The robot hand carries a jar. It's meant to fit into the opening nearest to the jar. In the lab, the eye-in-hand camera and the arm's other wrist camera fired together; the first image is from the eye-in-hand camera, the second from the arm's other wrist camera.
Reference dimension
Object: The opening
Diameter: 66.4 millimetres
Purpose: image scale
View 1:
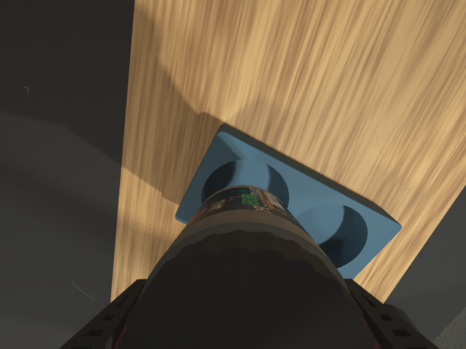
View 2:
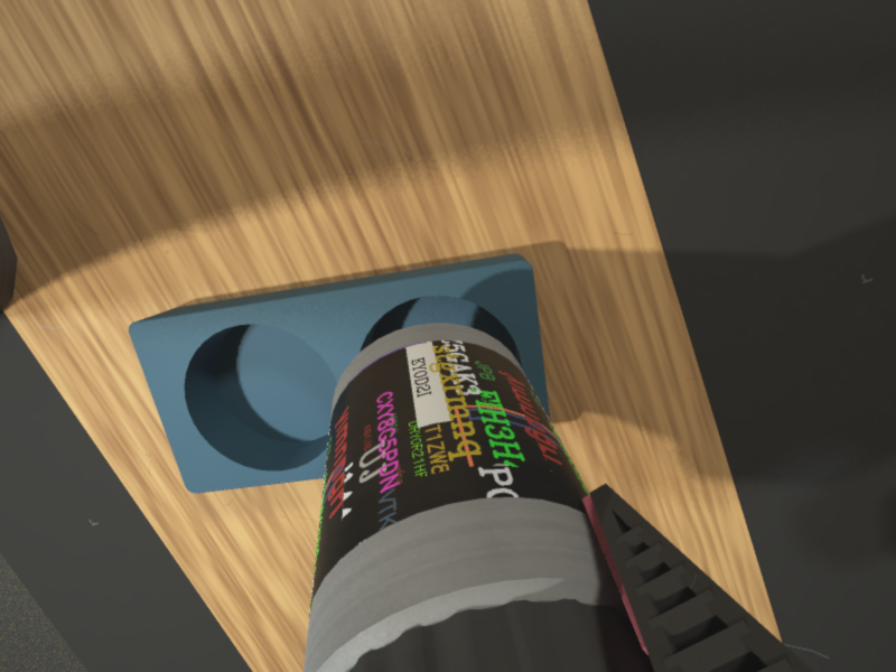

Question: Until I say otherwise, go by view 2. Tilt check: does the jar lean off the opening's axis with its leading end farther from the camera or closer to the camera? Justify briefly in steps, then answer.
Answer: Leading end at (431, 405)
50 mm back along its center line: (458, 540)
If it were straight, that would be at (412, 503)
The difference has a component of 34.3 px farther from the camera
At about 3.82 px/mm, that's 34.3 / 3.82 = 9.0 mm
Its back end leans asin(9.0 / 50) = 10° that way, so its leading end points closer to the camera
Final answer: Closer
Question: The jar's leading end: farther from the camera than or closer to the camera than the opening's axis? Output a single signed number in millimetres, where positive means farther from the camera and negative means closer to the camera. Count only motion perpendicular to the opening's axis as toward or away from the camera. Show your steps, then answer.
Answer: View 2: leading end at (431, 405), opening at (439, 376)
View 1: leading end at (242, 234), opening at (245, 200)
Let g be the gap along the axis, d the offset away from view 2's camera, and s the offset to the right in view 2
s ≈ -0.6 mm
In view 2 it looks 9.6 mm out along the axis: 0.37 g + 0.93 d = 9.6
In view 1 it looks 20.2 mm out along the axis: 0.48 g - 0.53 d - 0.7 s = 20.2
Solving: g = 36.6 mm, d = -4.2 mm
Final answer: -4.2
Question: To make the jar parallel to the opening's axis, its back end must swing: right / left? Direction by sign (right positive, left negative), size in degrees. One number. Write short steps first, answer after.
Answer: Leading end at (431, 405)
50 mm back along its center line: (458, 540)
If it were straight, that would be at (412, 503)
The difference has a component of 53.9 px right
At about 4.51 px/mm, that's 53.9 / 4.51 = 12.0 mm
Its back end leans asin(12.0 / 50) = 14° that way, so its leading end points left
Final answer: -14
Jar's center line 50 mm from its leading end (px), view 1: (243, 275)
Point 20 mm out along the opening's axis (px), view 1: (246, 215)
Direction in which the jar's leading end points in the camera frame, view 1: [0.03, -0.09, 1.00]
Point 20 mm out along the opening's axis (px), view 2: (435, 397)
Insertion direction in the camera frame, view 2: [0.05, -0.28, 0.96]
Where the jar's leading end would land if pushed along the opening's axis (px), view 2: (439, 366)
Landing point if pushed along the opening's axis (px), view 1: (241, 204)
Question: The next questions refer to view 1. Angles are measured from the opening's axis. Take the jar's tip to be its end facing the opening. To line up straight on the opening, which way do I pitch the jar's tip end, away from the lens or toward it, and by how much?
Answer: Toward the lens, 17°
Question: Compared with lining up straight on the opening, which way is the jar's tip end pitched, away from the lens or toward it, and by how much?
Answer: Away from the lens, 17°
